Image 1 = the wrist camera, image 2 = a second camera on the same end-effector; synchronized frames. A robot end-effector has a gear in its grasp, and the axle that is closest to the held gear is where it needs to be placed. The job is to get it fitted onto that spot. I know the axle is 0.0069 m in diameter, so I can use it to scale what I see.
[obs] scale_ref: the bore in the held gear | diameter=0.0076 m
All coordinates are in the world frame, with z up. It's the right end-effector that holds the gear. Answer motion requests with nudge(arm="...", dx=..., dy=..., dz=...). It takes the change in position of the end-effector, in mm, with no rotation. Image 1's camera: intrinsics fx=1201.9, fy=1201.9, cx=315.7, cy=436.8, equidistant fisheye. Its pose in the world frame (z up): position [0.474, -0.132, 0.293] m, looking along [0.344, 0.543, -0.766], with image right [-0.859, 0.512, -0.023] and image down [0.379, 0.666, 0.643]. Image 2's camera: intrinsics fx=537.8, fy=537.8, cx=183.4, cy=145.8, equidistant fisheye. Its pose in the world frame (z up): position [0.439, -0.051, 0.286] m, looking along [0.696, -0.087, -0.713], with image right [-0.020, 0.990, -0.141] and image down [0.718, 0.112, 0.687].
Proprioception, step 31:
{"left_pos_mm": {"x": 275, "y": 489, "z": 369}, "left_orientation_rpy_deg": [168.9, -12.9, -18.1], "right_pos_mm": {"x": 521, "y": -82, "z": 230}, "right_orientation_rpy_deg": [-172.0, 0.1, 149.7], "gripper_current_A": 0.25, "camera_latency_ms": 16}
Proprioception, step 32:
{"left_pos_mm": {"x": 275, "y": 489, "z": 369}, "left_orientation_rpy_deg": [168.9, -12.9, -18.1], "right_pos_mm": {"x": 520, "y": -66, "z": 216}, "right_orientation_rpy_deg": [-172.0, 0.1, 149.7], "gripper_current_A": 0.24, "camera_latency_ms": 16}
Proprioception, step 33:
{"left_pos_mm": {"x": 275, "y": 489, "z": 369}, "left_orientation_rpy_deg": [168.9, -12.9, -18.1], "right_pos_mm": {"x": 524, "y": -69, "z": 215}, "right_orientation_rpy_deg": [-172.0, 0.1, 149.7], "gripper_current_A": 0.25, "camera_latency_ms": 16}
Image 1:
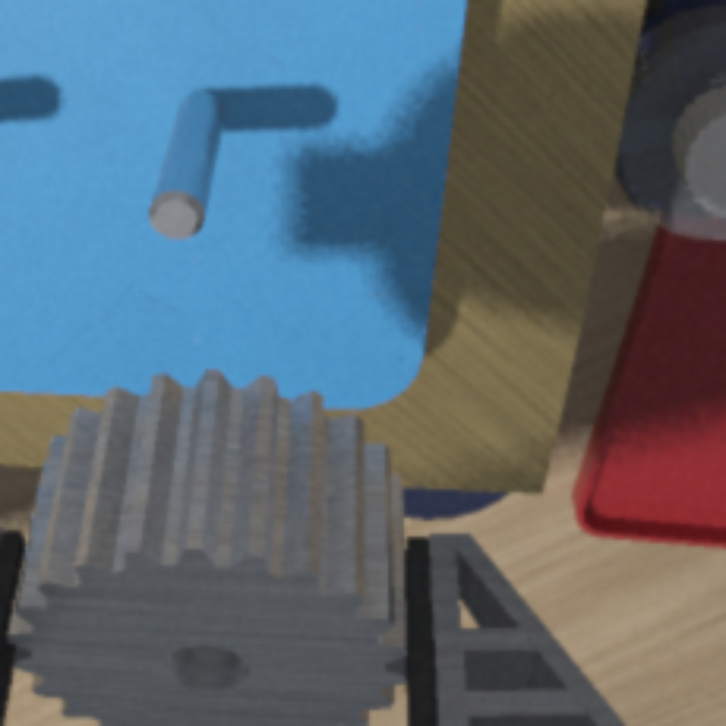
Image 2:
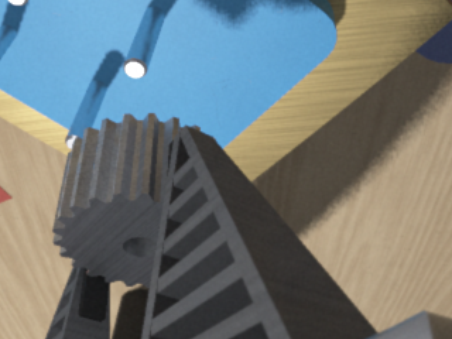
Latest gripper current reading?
0.25 A
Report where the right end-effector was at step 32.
{"x": 520, "y": -66, "z": 216}
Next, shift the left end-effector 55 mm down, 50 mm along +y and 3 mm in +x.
nudge(arm="left", dx=3, dy=50, dz=-55)
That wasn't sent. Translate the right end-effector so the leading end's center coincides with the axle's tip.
nudge(arm="right", dx=3, dy=-12, dz=-40)
